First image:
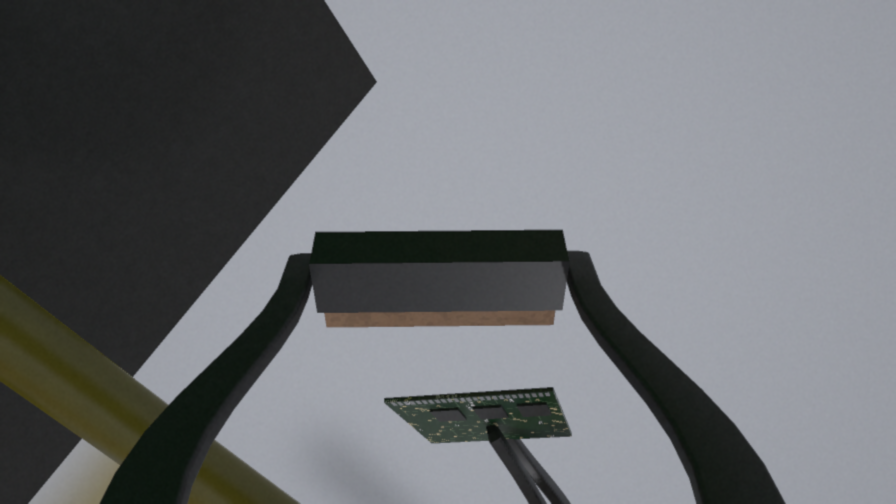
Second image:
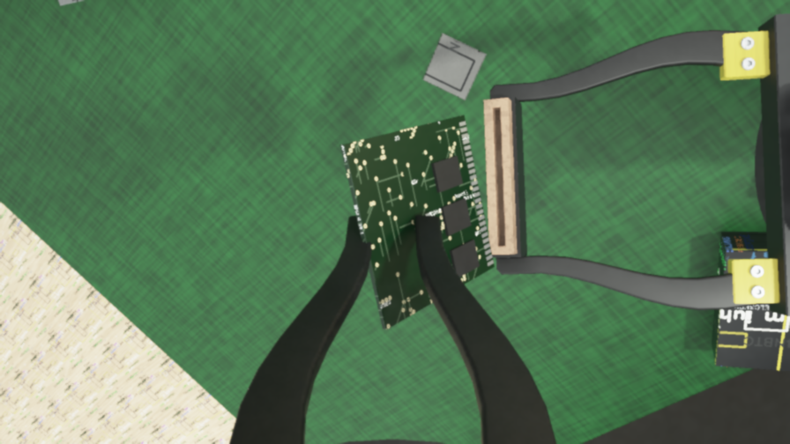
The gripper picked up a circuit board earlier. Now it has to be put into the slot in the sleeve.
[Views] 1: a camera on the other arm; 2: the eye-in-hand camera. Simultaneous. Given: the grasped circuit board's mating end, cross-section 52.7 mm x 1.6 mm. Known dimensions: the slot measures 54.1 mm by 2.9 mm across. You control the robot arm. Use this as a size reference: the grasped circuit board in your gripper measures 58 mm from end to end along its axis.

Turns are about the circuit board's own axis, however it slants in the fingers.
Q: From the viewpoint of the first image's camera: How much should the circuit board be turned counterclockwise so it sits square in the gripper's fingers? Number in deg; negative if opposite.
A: +17

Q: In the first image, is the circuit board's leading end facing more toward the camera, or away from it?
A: Toward
